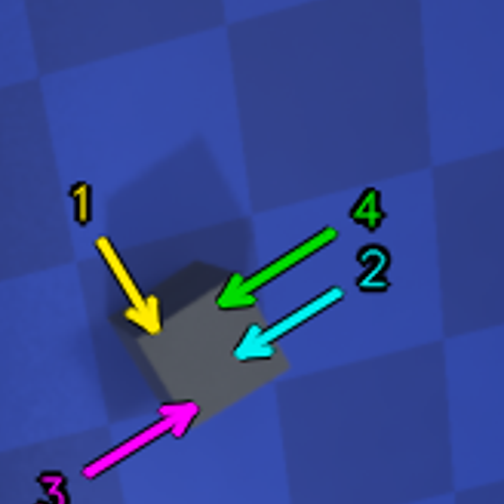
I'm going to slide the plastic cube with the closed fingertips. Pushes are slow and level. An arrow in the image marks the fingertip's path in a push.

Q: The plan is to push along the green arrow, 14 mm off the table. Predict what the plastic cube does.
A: It slides, and turns counterclockwise by about 30° (seen from above).
